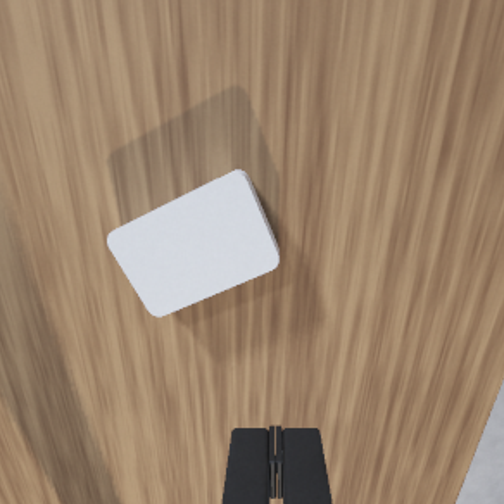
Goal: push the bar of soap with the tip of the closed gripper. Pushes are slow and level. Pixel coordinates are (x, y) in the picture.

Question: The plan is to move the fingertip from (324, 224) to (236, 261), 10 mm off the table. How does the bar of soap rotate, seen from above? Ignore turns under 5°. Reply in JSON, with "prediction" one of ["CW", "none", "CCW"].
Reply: {"prediction": "CW"}
